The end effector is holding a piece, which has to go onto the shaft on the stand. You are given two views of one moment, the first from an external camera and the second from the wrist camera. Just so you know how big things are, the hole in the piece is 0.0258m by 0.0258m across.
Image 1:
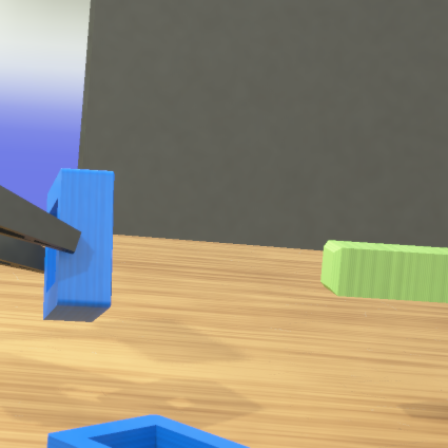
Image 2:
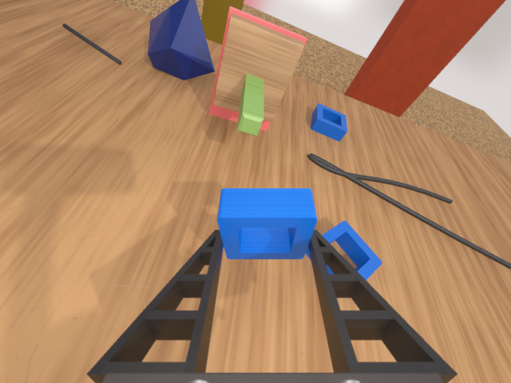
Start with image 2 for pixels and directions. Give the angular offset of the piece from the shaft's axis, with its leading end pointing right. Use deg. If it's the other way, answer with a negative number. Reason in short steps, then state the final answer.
Leading end at [265, 213]
10 mm back along its center line: [265, 230]
If it were straight, that would be at [265, 230]
The difference has a component of 0.3 px right
At about 2.04 px/mm, that's 0.3 / 2.04 = 0.1 mm
Its rear end leans asin(0.1 / 10) = 1° that way, so its leading end points left
So: -1
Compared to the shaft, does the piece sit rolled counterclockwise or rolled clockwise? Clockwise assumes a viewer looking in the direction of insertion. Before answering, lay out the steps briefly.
Across its leading end, its midline runs from [225, 213] to [305, 213]
Matched to the shaft, that would run from [226, 206] to [301, 220]
So it's rolled about 19° counterclockwise
So: counterclockwise
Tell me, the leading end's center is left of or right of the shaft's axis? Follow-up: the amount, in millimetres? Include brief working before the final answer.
Leading end at [265, 213], shaft at [249, 126]
Gap along the axis ≈ 74.4 mm
Pushed straight on, it lands at [265, 127]
Its miss has a component of 15.2 px right
Scale that way ≈ 1.4 px/mm
Offset = 15.2 / 1.4 = 10.9 mm
So: 10.9 mm right
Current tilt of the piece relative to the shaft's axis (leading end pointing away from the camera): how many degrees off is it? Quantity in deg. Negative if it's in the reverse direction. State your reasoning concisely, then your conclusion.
Leading end at [265, 213]
10 mm back along its center line: [265, 230]
If it were straight, that would be at [265, 230]
The difference has a component of 0.1 px away from the camera
At about 1.05 px/mm, that's 0.1 / 1.05 = 0.1 mm
Its rear end leans asin(0.1 / 10) = 1° that way, so its leading end points towards the camera
So: -1
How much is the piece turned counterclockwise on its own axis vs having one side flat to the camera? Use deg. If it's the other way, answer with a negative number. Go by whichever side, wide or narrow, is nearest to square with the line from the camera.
-2
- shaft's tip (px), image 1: [326, 267]
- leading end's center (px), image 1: [102, 249]
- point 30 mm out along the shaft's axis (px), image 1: [235, 261]
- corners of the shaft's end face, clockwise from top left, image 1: [323, 246], [333, 252], [330, 288], [320, 281]
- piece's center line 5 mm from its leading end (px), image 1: [86, 248]
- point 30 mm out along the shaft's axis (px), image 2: [248, 154]
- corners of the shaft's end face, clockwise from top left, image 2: [244, 117], [260, 122], [255, 135], [239, 130]
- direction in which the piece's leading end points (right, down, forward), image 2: [0.00, -0.78, 0.62]
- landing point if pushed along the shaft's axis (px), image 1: [336, 264]
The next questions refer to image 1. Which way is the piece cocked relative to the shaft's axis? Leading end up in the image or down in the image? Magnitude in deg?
1° up
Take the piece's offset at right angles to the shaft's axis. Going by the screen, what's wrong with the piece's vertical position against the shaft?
It's high
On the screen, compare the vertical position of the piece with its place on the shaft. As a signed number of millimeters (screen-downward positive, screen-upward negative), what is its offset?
-1.1 mm
